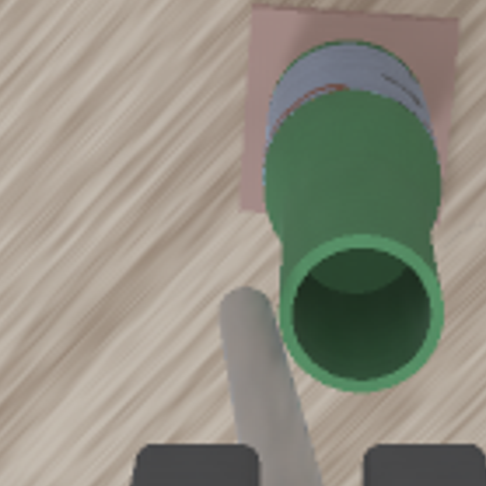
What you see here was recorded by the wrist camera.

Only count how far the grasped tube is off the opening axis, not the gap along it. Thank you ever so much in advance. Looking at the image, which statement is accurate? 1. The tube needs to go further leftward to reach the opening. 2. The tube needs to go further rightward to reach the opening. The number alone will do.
2
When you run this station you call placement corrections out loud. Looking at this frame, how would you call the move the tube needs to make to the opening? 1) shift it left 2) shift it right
2
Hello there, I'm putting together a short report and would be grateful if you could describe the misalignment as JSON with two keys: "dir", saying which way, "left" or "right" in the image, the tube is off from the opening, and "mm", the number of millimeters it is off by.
{"dir": "left", "mm": 12}
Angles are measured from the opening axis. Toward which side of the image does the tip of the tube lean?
Left
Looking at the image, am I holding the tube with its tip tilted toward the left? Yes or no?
Yes
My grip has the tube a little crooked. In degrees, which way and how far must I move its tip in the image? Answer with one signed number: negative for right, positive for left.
-4°
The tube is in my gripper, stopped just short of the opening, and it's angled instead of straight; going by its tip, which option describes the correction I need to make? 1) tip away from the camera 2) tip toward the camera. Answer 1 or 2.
2
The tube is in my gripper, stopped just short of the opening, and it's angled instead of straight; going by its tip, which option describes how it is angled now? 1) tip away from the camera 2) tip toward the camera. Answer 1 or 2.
1
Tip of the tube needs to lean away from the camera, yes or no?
No
